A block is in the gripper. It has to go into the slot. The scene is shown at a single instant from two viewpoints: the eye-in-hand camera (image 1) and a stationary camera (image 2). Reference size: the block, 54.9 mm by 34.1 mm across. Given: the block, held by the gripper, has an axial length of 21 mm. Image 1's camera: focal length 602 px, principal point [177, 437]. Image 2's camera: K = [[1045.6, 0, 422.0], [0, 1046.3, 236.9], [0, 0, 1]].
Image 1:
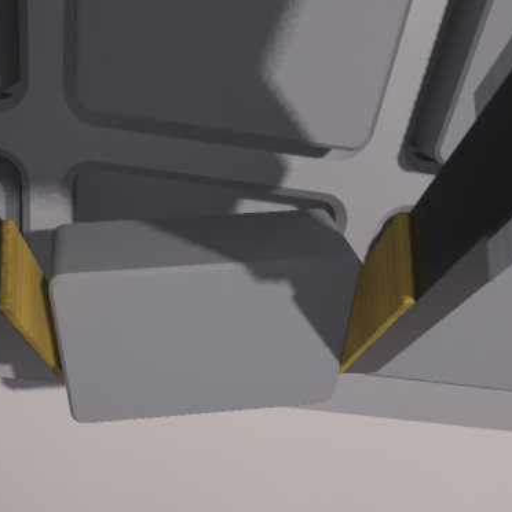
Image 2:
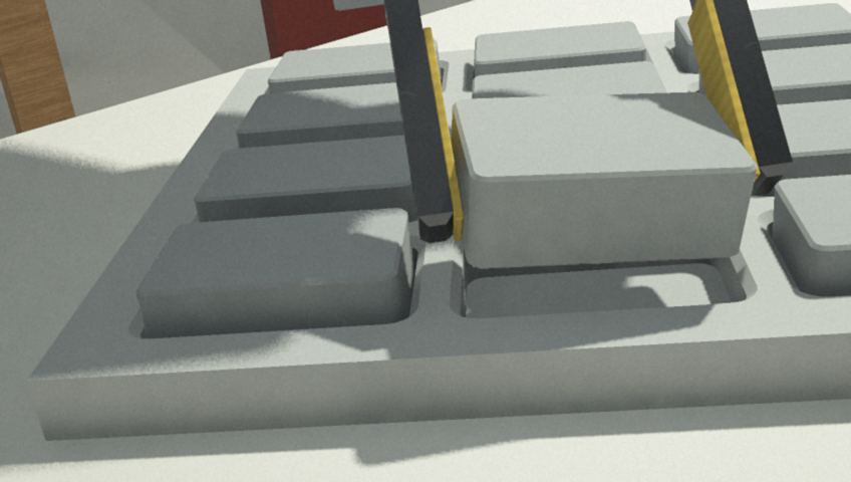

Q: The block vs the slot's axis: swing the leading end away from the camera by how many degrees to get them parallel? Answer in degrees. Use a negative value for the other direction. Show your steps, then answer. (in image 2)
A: If it were straight, the block would be seen about 64° from end-on
It's seen about 58° from end-on
Its rear end leans 64 - 58 = 6° toward the camera, so its leading end points away from the camera
So: -6
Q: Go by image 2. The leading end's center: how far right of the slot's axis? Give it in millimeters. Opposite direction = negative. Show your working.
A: Leading end at [587, 218], slot at [594, 262]
Gap along the axis ≈ 10.8 mm
Pushed straight in, it lands at [589, 264]
Its miss has a component of 5.2 px left
Scale that way ≈ 4.73 px/mm
Offset = 5.2 / 4.73 = 1.1 mm
So: -1.1
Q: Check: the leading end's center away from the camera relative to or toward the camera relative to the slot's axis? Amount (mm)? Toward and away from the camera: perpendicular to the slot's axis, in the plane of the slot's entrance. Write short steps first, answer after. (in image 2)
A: Image 2: leading end at [587, 218], slot at [594, 262]
Image 1: leading end at [192, 292], slot at [196, 271]
Let g be the gap along the axis, d the offset away from image 2's camera, and s the offset to the right in image 2
s ≈ -1.1 mm
In image 2 it looks 9.2 mm out along the axis: 0.88 g + 0.47 d = 9.2
In image 1 it looks 4.1 mm out along the axis: 0.36 g - 0.89 d + 0.28 s = 4.1
Solving: g = 10.8 mm, d = -0.6 mm
So: Toward, 0.6 mm
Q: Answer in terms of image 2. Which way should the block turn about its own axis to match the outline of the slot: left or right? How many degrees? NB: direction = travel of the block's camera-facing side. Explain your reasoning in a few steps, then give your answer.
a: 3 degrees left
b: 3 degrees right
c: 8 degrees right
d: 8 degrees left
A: Across its leading end, its midline runs from [461, 224] to [711, 213]
Matched to the slot, that would run from [460, 214] to [716, 223]
So it's rolled about 8° right
So: d
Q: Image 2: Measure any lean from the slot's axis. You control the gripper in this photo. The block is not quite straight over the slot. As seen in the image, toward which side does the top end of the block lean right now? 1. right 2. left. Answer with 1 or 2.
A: 1
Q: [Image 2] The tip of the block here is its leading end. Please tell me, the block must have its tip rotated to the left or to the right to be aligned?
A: To the right.
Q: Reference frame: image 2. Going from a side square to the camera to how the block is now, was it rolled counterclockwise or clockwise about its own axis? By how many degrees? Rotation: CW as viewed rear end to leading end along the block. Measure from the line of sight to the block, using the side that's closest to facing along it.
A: Counterclockwise, 16 degrees
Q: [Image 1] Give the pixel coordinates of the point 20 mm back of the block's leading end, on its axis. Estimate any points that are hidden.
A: [206, 346]
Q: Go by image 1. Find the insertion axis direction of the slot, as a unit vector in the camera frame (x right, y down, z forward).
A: [-0.01, -0.59, 0.81]
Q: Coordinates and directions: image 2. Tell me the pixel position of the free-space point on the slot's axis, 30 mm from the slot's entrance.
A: [589, 131]
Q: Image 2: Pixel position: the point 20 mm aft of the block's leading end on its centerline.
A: [597, 134]
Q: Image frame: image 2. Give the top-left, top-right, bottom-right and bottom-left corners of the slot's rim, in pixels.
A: [463, 234], [715, 216], [751, 296], [458, 314]
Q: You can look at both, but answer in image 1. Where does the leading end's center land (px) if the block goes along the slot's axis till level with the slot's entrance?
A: [191, 273]
